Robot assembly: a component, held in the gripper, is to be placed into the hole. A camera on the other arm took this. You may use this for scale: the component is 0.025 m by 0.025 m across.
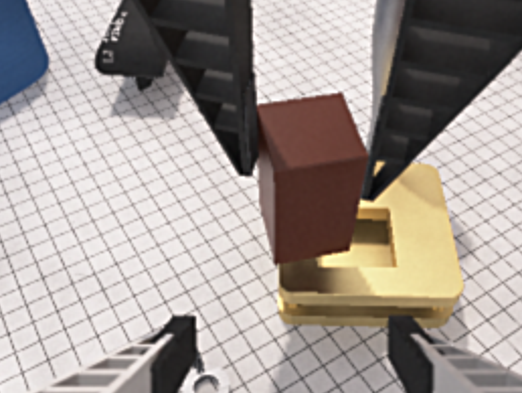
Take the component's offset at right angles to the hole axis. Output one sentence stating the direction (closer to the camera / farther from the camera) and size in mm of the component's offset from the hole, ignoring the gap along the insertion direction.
The component is 8.6 mm closer to the camera.
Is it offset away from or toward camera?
Toward
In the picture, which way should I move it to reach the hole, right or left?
right
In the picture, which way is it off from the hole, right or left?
left
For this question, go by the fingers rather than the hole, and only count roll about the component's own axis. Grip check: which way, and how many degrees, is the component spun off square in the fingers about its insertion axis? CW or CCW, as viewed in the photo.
CCW 27°
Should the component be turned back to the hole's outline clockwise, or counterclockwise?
clockwise
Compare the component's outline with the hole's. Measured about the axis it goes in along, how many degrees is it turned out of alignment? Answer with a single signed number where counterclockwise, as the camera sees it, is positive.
+14 degrees
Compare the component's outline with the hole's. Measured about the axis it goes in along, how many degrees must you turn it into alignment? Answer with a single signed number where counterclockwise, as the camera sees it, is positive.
-14 degrees
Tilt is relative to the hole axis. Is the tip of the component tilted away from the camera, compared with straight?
Yes
